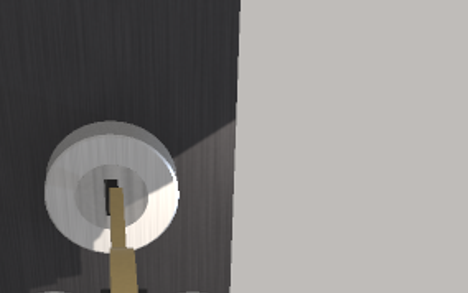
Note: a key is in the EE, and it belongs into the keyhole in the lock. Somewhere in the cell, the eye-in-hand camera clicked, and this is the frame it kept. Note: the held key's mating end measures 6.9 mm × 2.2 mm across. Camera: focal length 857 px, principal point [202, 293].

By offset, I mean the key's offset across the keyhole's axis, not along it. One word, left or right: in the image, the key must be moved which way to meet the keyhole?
left
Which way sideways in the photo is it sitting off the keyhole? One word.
right
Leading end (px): [115, 196]
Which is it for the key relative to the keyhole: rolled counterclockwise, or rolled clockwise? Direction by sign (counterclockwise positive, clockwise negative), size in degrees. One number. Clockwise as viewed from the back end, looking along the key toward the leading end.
-2
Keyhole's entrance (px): [111, 197]
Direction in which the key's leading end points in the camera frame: [-0.10, -0.58, 0.81]
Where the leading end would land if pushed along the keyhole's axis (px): [115, 193]
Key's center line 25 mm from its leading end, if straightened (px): [116, 274]
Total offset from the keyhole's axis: 1.0 mm
